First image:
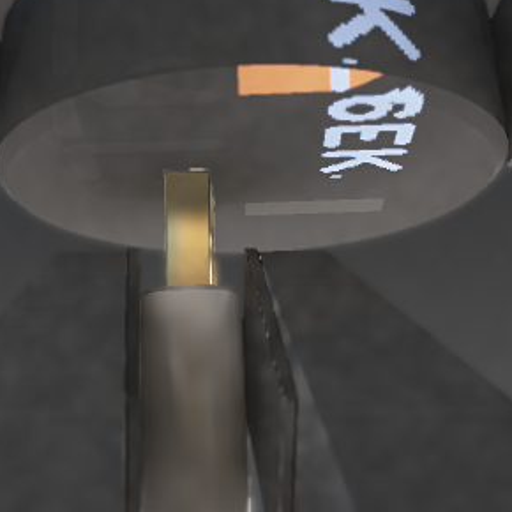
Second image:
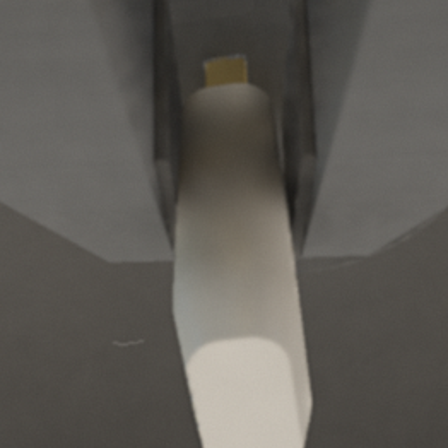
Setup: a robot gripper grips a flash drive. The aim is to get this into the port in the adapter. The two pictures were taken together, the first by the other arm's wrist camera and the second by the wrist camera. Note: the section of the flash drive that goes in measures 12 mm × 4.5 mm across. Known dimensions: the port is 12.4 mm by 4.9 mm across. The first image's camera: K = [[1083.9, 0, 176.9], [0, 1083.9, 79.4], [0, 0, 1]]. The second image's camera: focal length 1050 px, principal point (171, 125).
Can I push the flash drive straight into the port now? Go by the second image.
Yes. It's lined up and straight, so guide it straight in.
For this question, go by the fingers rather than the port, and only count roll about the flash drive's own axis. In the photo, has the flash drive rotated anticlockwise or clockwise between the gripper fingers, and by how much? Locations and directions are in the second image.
It has rotated 6.3° anticlockwise between the fingers.
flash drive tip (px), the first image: (189, 190)
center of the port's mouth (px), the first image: (190, 188)
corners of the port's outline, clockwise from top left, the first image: (161, 169), (210, 167), (215, 206), (171, 208)
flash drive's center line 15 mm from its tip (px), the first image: (193, 335)
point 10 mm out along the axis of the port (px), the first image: (191, 283)
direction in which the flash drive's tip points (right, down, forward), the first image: [-0.02, -0.91, 0.42]
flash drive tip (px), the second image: (232, 105)
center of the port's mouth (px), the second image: (232, 104)
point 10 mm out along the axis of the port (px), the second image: (233, 146)
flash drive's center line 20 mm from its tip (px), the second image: (236, 197)
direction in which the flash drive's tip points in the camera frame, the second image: [0.03, -0.48, 0.88]
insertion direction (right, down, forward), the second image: [0.03, -0.47, 0.88]
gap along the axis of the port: 0.2 mm
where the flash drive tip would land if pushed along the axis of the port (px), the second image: (232, 104)
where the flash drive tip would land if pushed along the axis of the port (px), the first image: (189, 188)
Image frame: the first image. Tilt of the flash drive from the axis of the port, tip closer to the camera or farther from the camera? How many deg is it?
0.4 degrees closer
